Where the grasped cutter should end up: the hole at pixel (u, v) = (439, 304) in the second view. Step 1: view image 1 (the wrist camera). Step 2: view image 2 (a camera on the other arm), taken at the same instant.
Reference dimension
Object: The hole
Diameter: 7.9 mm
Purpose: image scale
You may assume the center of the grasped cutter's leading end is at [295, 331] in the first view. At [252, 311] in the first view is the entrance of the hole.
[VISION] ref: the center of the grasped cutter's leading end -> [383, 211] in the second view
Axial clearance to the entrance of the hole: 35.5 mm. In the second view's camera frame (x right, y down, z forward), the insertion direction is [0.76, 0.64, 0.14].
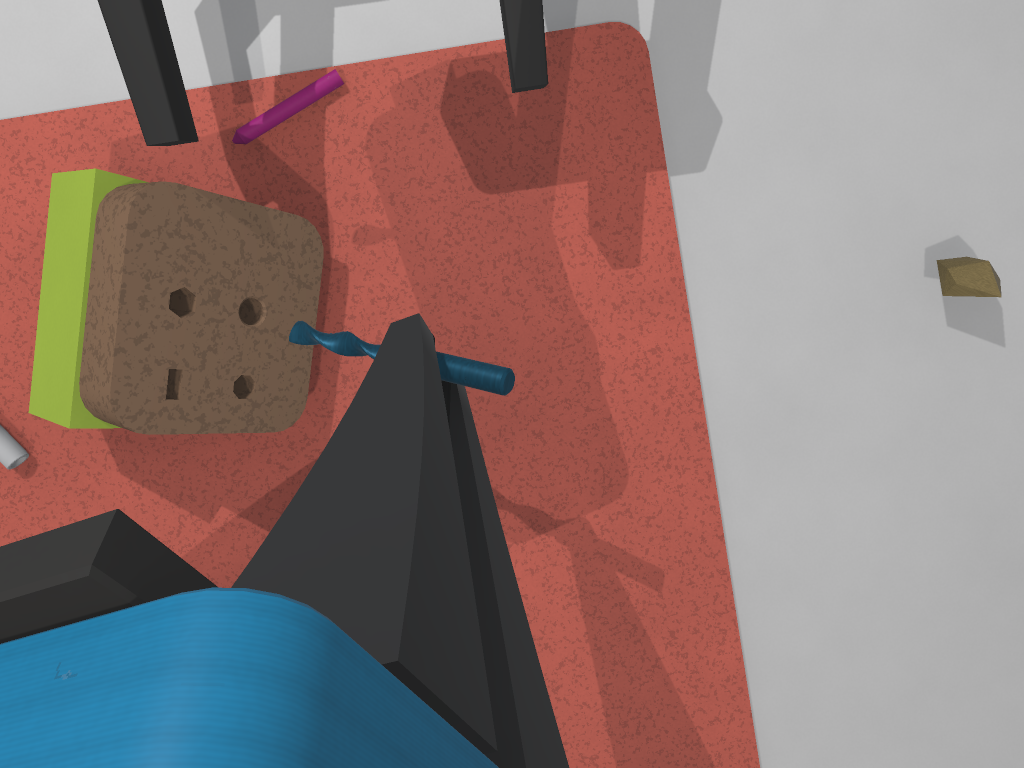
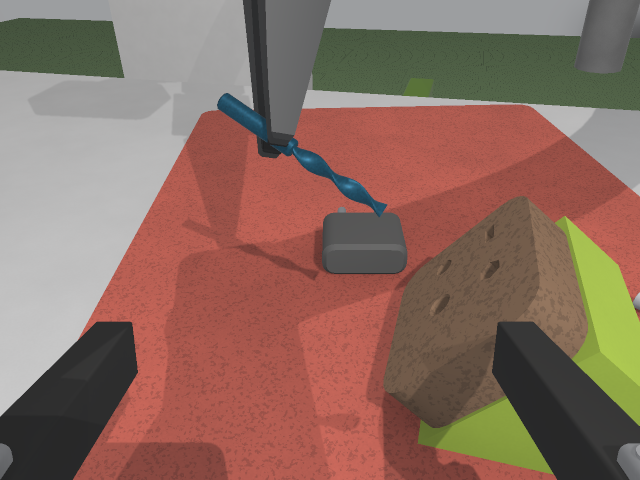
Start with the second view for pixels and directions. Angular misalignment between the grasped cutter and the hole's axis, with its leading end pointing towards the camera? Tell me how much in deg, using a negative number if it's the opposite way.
+9
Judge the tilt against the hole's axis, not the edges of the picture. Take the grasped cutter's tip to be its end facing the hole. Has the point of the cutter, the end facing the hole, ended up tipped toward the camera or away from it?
Toward the camera
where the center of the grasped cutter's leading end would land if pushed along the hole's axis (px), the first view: [217, 320]
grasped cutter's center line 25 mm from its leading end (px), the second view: [318, 166]
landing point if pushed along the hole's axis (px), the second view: [464, 281]
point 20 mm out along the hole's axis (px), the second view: [395, 267]
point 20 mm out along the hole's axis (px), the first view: [294, 316]
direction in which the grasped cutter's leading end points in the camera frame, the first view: [-0.87, -0.21, 0.46]
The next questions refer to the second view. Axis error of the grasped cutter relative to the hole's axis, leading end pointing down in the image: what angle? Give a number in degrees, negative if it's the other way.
-6
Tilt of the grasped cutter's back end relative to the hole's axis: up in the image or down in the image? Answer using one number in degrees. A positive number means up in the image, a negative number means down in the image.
-6
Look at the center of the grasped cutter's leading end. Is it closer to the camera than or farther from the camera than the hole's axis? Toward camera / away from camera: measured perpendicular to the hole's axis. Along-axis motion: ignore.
closer
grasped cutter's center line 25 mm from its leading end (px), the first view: [372, 349]
